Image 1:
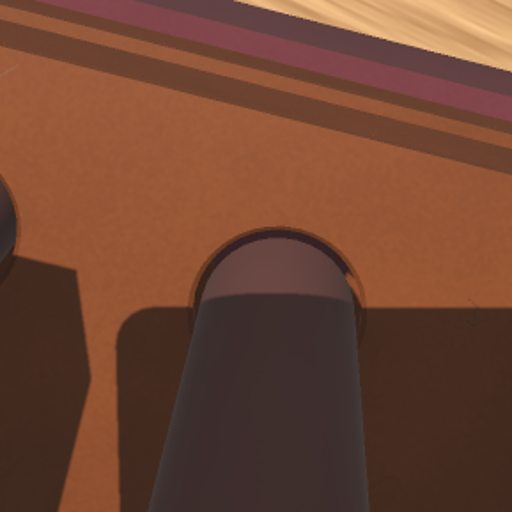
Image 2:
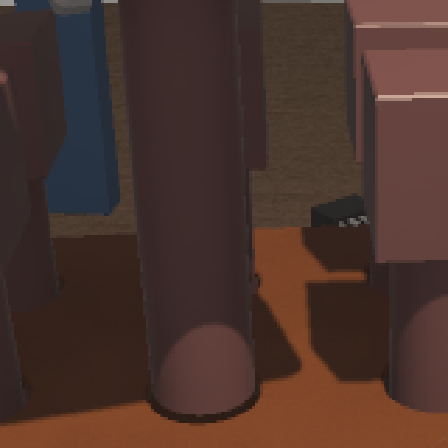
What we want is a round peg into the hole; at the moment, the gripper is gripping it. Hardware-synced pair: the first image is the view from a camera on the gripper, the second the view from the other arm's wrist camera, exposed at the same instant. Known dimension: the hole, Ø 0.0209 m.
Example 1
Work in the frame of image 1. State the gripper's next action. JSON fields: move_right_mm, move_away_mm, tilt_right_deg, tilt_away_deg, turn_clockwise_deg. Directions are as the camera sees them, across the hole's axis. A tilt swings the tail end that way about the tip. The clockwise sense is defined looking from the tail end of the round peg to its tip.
{"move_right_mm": 0.0, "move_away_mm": 0.5, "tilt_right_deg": 0, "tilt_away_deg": 0, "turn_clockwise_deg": 0}
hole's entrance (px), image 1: (277, 313)
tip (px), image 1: (277, 312)
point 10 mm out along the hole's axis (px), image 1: (274, 346)
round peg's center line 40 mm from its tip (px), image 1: (262, 483)
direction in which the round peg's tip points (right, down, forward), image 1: [-0.02, -0.11, 0.99]
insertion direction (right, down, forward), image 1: [-0.02, -0.11, 0.99]
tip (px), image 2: (203, 386)
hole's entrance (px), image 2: (203, 390)
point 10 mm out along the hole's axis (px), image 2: (199, 343)
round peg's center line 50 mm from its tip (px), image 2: (185, 127)
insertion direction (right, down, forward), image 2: [0.03, 0.89, 0.46]
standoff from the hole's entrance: 1.1 mm
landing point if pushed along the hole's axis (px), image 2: (204, 391)
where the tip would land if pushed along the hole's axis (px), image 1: (277, 309)

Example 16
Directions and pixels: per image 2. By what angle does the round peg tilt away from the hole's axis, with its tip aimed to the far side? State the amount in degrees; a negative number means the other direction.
0
